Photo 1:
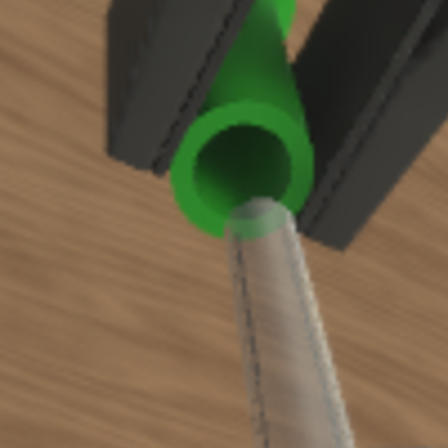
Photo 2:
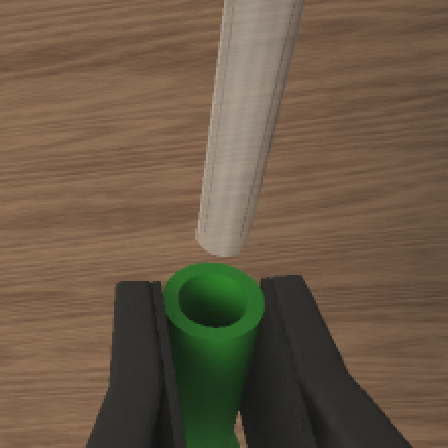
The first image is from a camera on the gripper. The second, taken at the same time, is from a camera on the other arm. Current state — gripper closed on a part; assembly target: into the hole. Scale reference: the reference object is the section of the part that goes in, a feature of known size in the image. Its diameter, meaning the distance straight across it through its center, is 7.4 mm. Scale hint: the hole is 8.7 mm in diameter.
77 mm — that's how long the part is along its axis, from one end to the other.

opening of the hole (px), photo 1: (242, 172)
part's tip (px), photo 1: (259, 232)
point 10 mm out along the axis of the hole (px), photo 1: (253, 227)
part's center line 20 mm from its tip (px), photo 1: (285, 356)
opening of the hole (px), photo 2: (213, 299)
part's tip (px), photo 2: (222, 237)
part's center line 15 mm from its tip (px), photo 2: (241, 129)
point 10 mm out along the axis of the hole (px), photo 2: (223, 242)
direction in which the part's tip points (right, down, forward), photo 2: [-0.02, 0.54, 0.84]
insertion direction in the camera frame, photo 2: [-0.01, 0.55, 0.84]
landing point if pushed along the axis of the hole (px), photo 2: (211, 301)
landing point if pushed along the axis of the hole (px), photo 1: (247, 171)
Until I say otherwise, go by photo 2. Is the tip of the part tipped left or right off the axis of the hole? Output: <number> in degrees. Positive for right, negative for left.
0
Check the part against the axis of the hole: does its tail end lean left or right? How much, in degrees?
0 degrees
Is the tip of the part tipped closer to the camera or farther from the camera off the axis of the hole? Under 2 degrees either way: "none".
none
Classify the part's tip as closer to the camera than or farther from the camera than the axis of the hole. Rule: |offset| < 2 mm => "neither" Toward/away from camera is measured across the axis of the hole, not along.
neither
